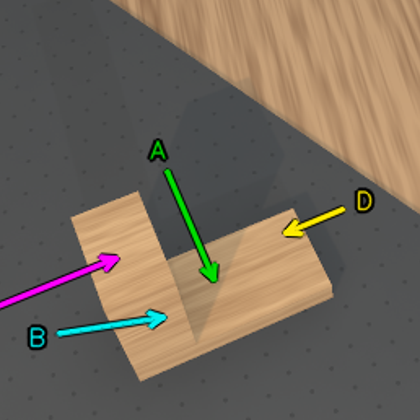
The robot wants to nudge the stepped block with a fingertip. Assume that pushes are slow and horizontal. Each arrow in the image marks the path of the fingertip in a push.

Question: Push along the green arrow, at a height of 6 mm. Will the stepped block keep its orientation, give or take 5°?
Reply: No.

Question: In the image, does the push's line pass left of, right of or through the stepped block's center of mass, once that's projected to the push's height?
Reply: Right of it

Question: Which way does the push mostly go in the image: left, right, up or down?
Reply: down

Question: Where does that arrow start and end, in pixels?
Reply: From (167, 171) to (214, 279)
